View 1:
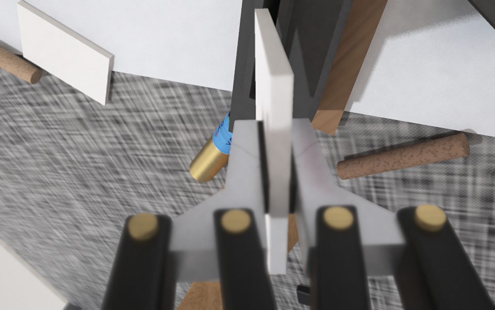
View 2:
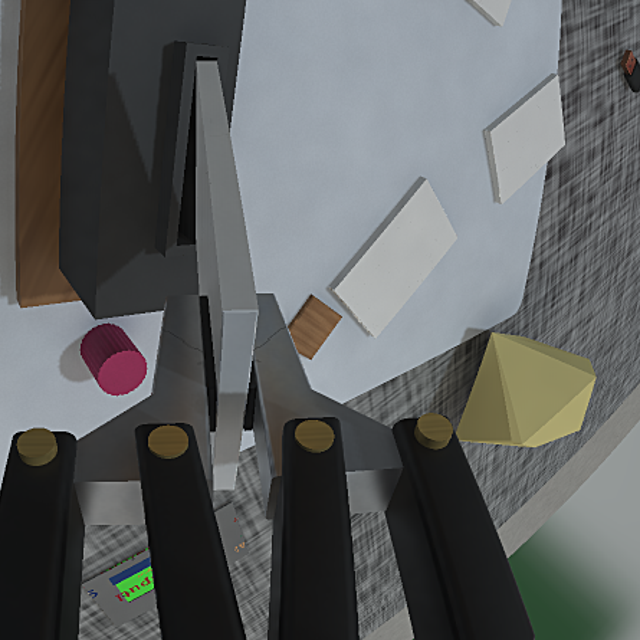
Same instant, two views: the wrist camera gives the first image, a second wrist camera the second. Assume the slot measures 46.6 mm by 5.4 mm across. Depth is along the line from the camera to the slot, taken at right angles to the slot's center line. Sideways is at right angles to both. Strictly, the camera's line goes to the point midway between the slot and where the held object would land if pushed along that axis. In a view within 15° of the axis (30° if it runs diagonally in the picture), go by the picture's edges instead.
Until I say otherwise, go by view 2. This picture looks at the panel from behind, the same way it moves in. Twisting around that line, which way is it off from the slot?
Counterclockwise.
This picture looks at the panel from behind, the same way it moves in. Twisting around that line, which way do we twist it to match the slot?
Clockwise.
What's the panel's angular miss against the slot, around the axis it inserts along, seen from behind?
12 degrees counterclockwise
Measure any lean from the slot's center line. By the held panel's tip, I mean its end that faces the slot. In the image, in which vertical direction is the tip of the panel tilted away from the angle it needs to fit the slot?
Up
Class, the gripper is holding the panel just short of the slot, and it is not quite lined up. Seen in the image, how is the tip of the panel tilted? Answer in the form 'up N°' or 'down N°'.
up 28°
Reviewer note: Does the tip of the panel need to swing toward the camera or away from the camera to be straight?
The tip needs to swing 12° toward the camera.
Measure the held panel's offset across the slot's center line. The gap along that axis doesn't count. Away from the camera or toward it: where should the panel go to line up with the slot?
Away from it
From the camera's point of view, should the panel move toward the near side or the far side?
Toward the far side.
